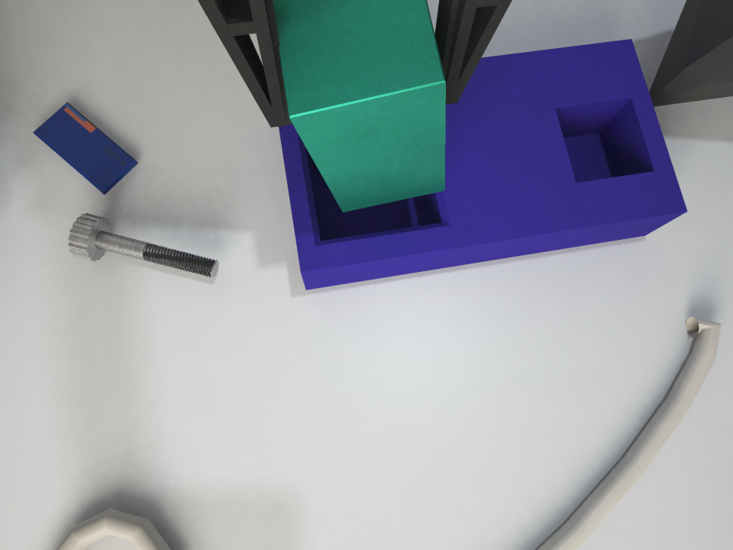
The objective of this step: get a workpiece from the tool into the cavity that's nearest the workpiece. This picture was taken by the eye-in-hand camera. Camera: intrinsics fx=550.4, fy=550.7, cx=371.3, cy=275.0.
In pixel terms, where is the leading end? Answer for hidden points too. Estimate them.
(384, 154)

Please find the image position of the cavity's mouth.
(371, 172)

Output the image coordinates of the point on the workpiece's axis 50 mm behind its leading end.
(358, 52)

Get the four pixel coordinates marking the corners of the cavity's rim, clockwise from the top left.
(302, 125), (419, 110), (442, 220), (320, 239)

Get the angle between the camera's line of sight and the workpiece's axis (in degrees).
25°

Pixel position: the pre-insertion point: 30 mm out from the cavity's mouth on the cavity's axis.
(377, 122)

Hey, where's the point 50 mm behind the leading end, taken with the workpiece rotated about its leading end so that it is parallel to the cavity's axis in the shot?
(402, 43)

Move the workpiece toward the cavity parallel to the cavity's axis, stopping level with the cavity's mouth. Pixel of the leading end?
(382, 165)

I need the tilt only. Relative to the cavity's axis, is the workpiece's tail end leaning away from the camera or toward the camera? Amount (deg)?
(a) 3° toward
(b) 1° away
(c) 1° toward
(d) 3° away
a

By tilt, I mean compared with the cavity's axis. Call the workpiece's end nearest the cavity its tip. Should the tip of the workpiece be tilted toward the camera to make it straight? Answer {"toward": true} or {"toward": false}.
{"toward": true}

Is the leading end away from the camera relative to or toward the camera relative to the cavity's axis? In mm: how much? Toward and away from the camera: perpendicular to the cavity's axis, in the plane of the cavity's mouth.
Away, 2.7 mm

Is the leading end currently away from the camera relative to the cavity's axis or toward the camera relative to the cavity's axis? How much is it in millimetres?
Away, 2.7 mm

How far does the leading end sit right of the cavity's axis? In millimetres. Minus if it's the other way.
3.0

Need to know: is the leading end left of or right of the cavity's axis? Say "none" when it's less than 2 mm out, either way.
Right

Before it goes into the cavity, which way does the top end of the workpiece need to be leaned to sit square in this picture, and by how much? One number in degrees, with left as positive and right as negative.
-10°

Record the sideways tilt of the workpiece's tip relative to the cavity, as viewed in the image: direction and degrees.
Right, 10°

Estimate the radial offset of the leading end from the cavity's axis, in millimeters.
4.0 mm
